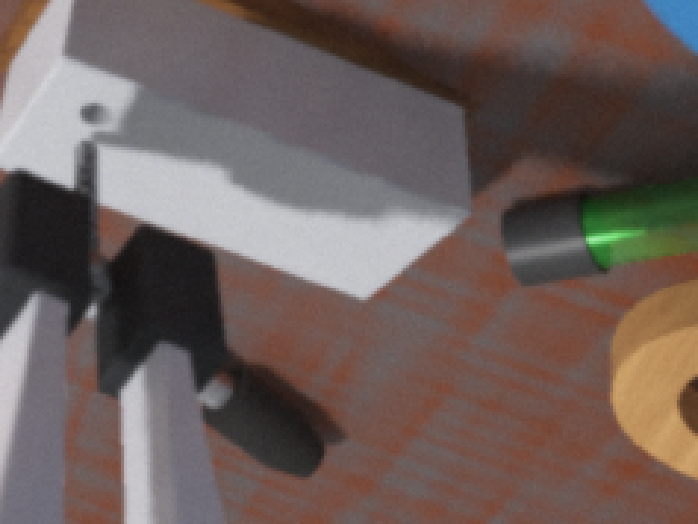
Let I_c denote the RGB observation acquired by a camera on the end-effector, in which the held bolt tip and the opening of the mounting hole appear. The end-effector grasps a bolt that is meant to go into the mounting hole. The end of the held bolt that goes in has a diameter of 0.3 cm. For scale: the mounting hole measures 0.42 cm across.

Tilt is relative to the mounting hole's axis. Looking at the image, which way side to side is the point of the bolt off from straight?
Left
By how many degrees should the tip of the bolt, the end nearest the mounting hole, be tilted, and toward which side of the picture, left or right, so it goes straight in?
5.9° to the right
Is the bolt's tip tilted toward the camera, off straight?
No.
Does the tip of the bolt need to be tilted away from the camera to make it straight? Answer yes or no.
no
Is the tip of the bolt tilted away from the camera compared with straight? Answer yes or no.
yes
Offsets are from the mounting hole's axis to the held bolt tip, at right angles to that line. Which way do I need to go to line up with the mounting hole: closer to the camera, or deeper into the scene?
Closer to the camera.
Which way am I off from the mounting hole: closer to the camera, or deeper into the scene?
Deeper into the scene.
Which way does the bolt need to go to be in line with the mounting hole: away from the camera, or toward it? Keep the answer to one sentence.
It needs to go toward the camera.
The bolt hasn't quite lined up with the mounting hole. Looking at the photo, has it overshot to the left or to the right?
It has overshot to the left.
